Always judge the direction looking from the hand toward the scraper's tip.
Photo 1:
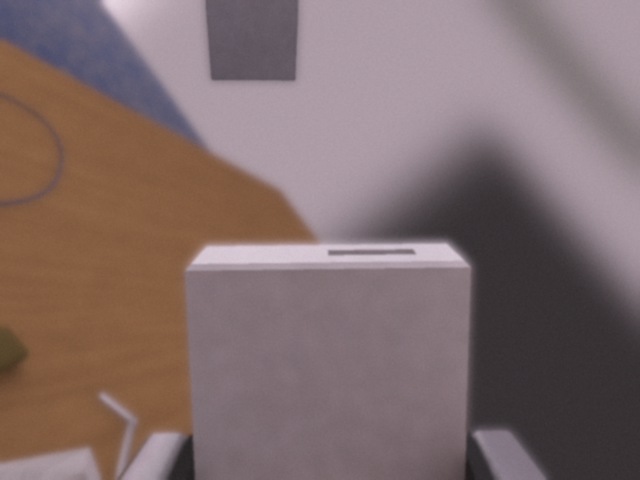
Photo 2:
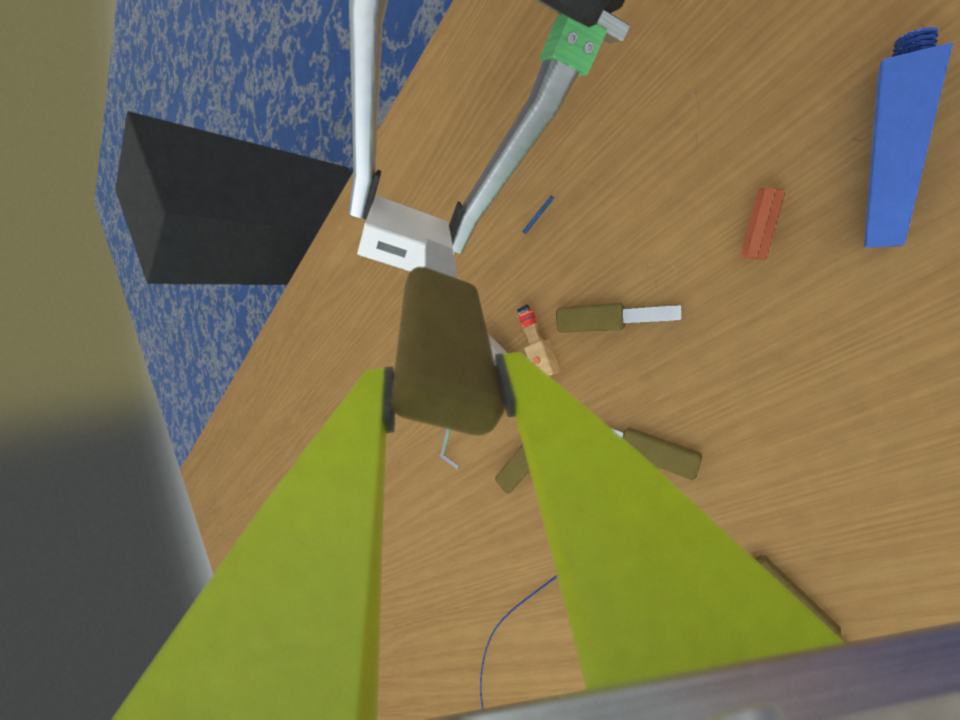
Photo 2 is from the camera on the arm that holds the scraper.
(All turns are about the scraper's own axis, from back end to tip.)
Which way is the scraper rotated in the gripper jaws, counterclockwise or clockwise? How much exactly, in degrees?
clockwise, 27 degrees

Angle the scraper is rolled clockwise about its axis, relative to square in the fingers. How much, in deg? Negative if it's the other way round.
+27
